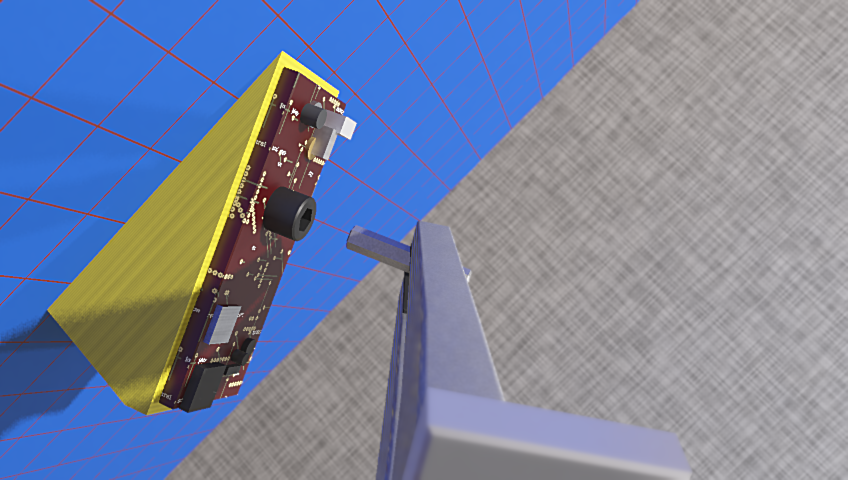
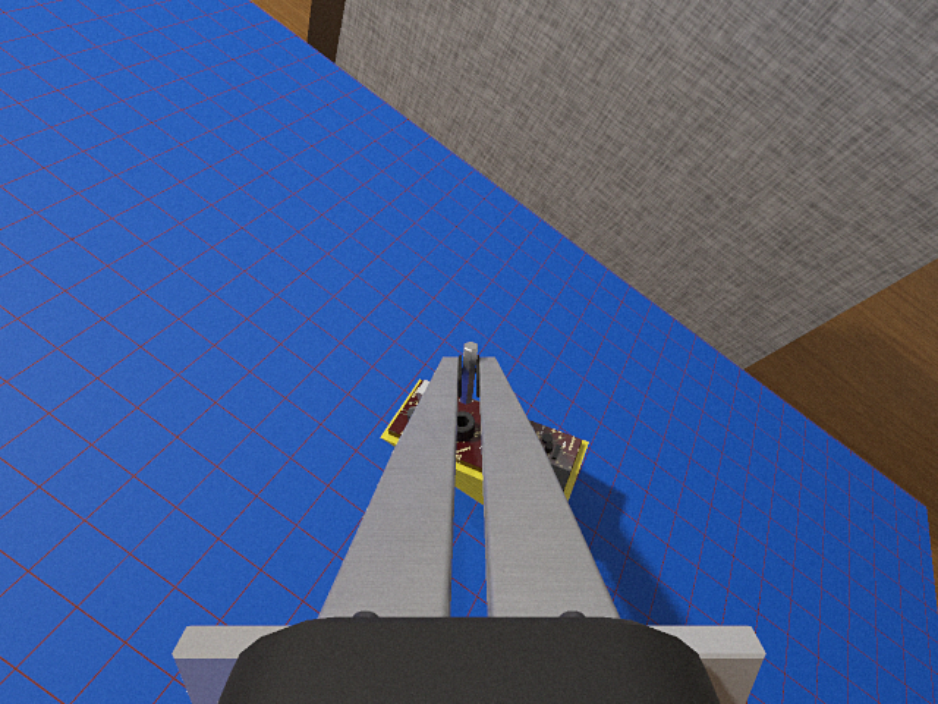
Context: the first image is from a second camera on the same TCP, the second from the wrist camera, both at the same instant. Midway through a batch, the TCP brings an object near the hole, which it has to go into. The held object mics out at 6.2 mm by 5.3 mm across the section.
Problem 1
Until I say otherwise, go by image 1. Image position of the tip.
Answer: (350, 236)
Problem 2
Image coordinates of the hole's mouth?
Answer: (305, 220)
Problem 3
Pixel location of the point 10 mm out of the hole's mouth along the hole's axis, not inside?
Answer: (342, 234)
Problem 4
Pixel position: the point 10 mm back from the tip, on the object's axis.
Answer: (388, 251)
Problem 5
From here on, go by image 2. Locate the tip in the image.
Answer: (465, 399)
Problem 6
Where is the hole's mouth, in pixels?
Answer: (462, 421)
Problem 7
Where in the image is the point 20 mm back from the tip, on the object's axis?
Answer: (469, 365)
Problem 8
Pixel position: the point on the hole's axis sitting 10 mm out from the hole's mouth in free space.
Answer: (461, 407)
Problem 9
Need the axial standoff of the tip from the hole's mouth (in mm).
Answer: 10.5 mm
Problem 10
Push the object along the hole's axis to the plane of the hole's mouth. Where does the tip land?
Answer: (466, 414)
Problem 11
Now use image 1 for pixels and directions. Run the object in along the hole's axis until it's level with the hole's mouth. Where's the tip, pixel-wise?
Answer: (312, 221)
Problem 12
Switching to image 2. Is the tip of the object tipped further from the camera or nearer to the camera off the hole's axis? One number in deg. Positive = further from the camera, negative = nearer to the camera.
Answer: -7
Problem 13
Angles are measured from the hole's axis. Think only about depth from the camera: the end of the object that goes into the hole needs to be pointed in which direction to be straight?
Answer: Away from the camera
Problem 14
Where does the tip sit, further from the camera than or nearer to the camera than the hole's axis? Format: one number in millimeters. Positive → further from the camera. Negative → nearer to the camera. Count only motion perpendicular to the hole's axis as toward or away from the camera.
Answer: 3.8
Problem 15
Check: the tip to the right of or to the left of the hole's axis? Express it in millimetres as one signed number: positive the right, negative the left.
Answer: 1.8
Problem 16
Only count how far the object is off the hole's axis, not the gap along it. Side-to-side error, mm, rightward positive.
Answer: 1.8 mm
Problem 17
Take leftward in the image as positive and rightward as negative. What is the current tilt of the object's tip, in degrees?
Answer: 4°
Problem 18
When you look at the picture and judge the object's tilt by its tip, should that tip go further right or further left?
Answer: The tip should go further right.
